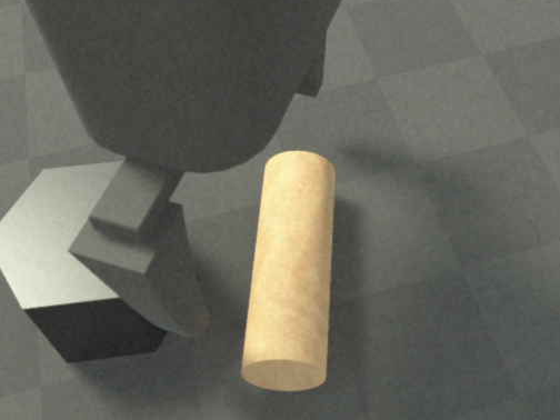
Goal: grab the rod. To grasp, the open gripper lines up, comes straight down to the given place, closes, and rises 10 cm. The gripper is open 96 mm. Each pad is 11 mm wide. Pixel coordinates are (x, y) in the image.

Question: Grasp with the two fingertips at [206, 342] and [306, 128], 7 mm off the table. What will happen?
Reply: It slips out as the fingers close.
